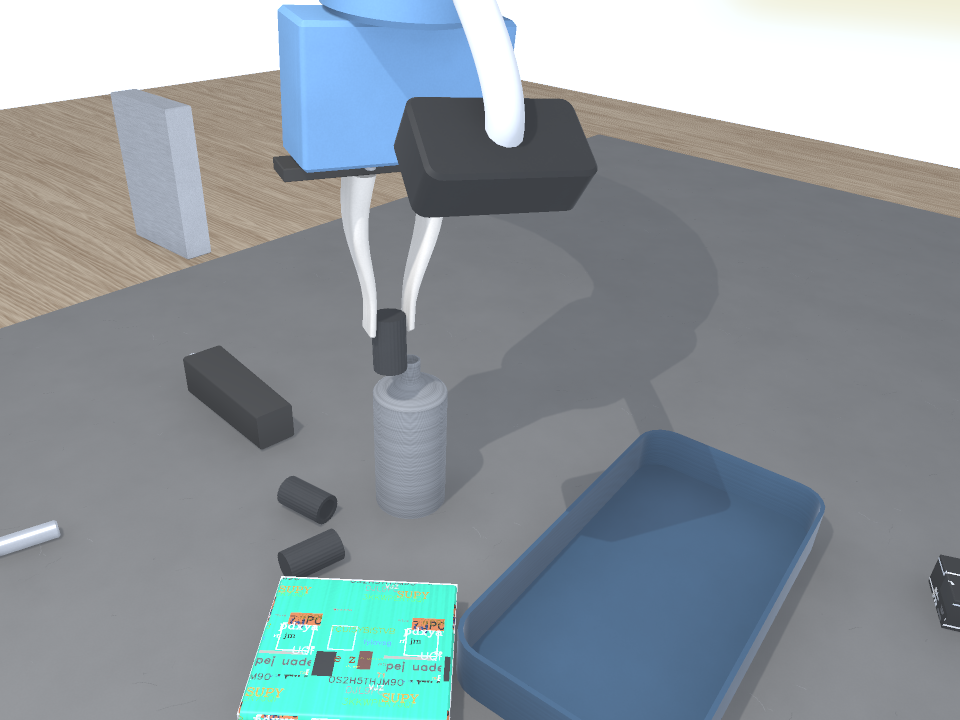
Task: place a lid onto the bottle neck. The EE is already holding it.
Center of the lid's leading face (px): (390, 368)
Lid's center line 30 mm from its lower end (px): (388, 317)
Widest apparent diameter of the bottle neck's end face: 20 px
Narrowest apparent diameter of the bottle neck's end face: 10 px
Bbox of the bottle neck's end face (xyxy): [400, 354, 420, 364]
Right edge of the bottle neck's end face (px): (420, 359)
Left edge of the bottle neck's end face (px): (400, 359)
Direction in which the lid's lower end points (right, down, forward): [-0.02, 0.89, 0.46]
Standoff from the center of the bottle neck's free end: 0.0036 m
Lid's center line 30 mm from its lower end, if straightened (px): (389, 318)
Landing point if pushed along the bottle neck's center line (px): (390, 373)
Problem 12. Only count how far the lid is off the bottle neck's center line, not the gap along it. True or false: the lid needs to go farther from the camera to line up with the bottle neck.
True
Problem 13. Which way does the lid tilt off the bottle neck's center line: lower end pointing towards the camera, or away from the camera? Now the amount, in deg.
Towards, 3°
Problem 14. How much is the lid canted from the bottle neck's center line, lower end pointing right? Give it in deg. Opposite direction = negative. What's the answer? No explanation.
1
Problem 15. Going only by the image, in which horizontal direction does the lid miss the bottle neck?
Leftward
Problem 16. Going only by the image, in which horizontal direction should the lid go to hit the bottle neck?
Rightward
